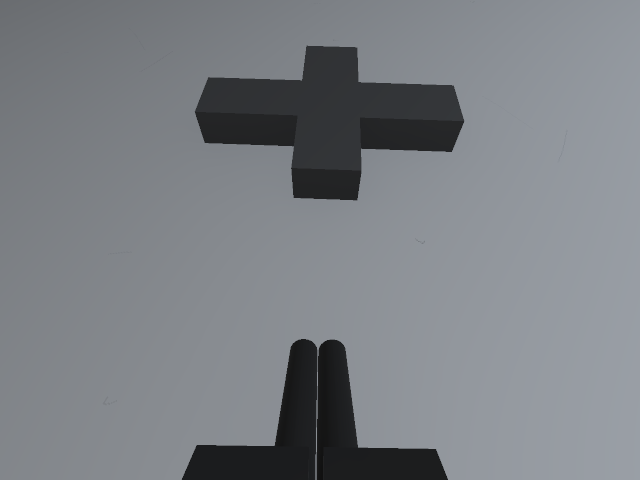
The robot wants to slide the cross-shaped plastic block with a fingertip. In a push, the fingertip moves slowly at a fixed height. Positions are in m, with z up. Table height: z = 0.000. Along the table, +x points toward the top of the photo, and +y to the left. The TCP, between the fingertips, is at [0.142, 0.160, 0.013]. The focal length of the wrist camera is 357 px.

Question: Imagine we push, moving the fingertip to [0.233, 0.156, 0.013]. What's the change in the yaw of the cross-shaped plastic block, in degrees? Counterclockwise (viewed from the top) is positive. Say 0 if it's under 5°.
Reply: 0

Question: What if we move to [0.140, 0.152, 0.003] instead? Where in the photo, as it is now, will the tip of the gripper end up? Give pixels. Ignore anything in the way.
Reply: [346, 378]

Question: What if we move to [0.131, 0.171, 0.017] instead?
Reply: [275, 400]
